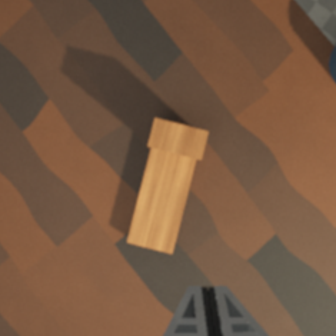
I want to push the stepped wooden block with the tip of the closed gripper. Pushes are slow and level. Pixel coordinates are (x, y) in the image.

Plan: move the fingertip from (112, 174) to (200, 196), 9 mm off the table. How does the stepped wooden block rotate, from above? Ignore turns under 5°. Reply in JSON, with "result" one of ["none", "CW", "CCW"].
{"result": "CCW"}
